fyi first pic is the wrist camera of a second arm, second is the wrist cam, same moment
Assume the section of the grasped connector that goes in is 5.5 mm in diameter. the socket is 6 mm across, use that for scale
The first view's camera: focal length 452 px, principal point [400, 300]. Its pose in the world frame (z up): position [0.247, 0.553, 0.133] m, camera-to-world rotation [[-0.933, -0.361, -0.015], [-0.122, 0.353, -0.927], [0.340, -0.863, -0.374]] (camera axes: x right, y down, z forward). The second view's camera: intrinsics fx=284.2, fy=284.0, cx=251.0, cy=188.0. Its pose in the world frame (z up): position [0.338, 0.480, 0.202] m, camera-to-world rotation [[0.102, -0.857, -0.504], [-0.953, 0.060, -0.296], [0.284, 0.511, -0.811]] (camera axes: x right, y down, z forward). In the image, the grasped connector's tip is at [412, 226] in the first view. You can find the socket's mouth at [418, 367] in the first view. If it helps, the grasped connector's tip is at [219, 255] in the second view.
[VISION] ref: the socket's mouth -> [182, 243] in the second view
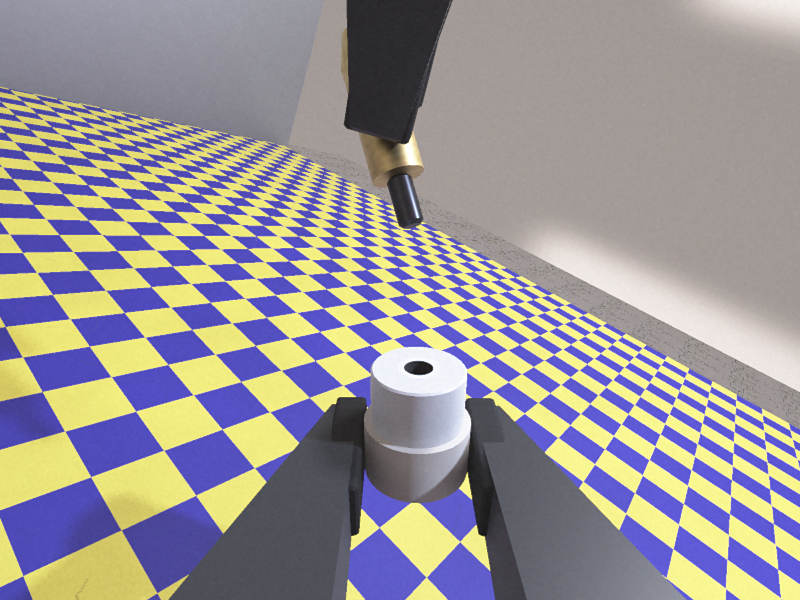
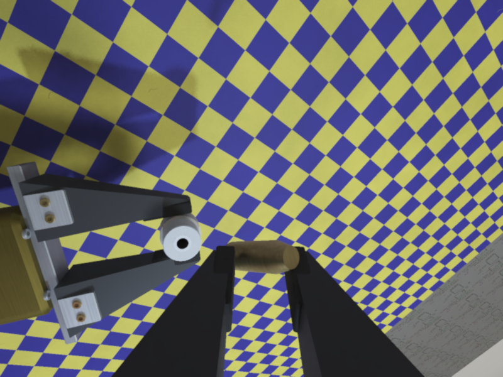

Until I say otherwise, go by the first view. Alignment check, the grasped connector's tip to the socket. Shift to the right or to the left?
Right

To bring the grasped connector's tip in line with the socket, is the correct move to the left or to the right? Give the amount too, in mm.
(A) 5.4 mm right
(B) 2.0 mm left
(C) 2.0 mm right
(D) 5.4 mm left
C

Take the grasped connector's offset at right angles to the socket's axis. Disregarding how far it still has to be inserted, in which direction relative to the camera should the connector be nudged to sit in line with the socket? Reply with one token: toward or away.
toward

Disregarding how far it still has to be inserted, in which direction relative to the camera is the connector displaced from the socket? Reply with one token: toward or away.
away

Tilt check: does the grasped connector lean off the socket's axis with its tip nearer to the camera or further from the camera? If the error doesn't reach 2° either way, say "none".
Nearer

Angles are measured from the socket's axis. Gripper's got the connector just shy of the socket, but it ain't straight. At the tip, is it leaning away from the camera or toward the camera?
Toward

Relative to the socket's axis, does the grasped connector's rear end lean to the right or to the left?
Left

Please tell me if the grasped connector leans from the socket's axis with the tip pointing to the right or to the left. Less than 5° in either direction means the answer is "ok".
Right
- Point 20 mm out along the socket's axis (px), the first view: [421, 273]
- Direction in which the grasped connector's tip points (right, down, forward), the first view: [0.27, 0.96, -0.06]
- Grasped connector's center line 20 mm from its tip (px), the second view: [246, 256]
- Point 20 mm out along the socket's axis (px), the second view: [185, 260]
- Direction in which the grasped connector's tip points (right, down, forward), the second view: [-0.61, 0.17, 0.77]
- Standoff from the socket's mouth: 25.8 mm
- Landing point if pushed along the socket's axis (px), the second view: [209, 234]
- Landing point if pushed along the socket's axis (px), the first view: [409, 336]

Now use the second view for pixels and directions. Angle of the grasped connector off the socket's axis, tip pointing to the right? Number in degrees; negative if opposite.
-26

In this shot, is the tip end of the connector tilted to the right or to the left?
It's tilted to the left.

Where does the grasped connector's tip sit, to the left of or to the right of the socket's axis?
Right

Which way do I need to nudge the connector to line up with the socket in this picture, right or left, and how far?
Left, 14.4 mm
